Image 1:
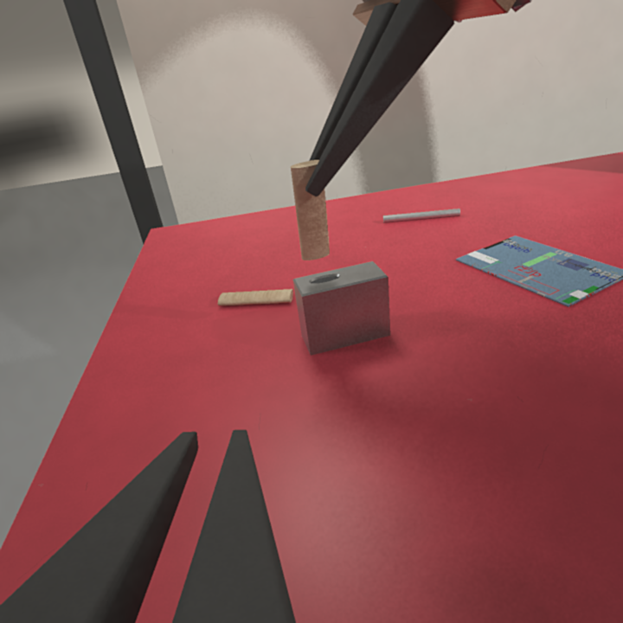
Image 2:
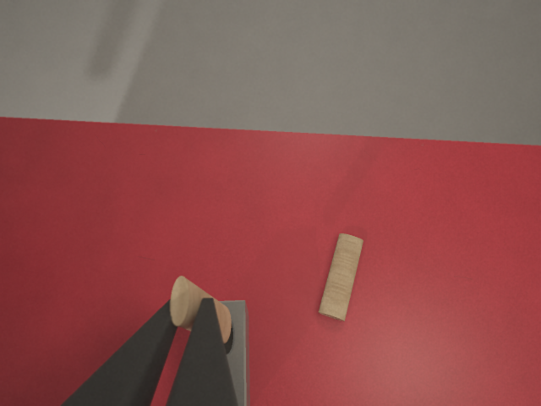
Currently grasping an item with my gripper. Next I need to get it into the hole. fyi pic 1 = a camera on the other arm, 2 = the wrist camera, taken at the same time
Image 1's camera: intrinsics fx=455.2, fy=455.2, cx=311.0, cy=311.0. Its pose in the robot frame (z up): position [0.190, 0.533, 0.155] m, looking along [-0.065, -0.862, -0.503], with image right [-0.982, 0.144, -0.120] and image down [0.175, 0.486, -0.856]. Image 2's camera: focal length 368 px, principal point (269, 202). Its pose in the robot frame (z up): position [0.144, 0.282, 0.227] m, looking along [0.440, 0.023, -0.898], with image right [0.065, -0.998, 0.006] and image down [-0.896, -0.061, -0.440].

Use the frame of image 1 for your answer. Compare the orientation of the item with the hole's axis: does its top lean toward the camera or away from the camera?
toward

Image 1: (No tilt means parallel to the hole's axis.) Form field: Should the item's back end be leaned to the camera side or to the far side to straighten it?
The back end should be leaned 10° to the far side.

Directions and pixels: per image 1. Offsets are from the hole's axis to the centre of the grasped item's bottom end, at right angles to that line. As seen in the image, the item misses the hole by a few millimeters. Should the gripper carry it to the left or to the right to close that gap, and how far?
To the right, 3 mm

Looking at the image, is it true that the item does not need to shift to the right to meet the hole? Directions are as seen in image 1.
No

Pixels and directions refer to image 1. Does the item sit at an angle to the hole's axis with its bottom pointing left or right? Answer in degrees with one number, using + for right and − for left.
-1

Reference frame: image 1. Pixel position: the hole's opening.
(324, 278)

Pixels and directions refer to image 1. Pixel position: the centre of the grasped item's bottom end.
(315, 256)

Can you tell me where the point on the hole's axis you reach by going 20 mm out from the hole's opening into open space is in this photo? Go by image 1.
(320, 245)

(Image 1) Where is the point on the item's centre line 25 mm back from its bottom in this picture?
(311, 215)

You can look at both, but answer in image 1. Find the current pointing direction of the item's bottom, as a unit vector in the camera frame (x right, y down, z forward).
[0.09, 0.76, 0.65]

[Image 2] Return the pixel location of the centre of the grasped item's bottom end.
(224, 324)

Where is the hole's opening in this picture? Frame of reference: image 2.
(225, 335)

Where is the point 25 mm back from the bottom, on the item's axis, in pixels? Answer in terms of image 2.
(206, 314)

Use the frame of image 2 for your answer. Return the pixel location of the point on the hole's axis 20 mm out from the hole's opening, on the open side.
(221, 330)

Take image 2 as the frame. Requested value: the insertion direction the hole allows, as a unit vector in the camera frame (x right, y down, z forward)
[-0.01, 0.44, 0.90]

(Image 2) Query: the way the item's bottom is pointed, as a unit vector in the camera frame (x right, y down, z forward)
[0.17, 0.44, 0.88]

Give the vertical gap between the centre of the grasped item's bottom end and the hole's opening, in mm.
14

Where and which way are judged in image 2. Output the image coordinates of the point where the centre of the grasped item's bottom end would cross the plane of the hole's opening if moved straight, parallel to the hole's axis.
(227, 328)

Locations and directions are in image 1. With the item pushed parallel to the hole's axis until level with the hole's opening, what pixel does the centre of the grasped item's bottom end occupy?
(318, 279)

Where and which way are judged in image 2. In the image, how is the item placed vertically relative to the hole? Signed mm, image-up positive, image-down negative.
+3 mm

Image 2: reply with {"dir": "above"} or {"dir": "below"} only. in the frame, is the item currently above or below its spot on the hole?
{"dir": "above"}
